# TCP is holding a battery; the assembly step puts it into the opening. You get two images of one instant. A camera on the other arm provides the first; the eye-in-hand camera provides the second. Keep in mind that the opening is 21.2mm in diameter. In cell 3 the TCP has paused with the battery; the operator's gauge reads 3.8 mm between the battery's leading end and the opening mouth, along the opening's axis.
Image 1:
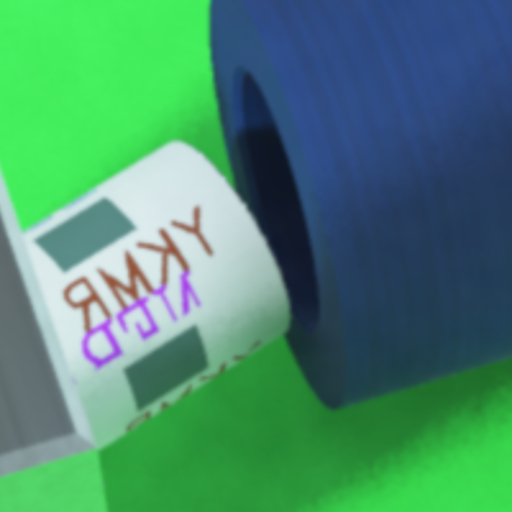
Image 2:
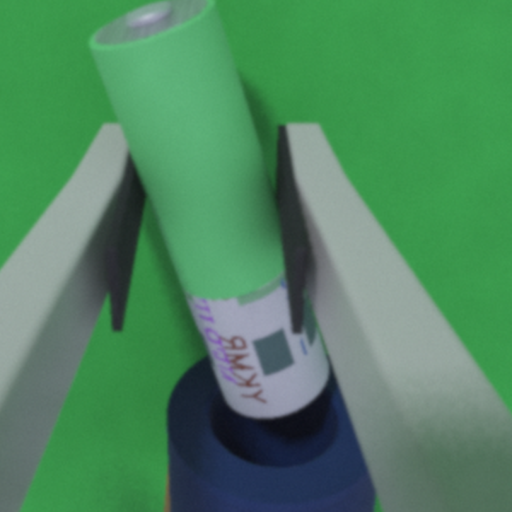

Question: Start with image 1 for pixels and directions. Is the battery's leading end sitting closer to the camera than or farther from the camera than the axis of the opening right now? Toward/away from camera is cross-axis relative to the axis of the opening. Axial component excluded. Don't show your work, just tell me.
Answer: Farther
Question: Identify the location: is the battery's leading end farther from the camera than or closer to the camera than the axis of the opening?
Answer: Farther
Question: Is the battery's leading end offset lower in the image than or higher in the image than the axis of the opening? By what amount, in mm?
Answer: Lower, 2 mm
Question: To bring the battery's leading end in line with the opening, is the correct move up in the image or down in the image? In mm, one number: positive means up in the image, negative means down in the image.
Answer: +2
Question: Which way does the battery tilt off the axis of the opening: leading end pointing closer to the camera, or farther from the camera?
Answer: Farther
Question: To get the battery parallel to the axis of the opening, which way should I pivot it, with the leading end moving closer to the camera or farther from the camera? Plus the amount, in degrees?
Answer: Closer, 8 degrees
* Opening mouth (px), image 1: (275, 202)
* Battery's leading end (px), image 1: (230, 237)
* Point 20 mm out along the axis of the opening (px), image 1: (42, 268)
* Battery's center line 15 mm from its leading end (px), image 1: (82, 328)
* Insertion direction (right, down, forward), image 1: [0.95, -0.30, 0.13]
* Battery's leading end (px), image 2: (275, 377)
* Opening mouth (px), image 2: (273, 412)
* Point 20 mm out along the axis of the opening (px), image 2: (276, 315)
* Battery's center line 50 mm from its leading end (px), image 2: (184, 115)
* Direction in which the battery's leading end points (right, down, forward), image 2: [0.30, 0.88, 0.37]
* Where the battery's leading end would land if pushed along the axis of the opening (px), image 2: (275, 394)
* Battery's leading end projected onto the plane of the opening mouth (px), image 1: (273, 224)
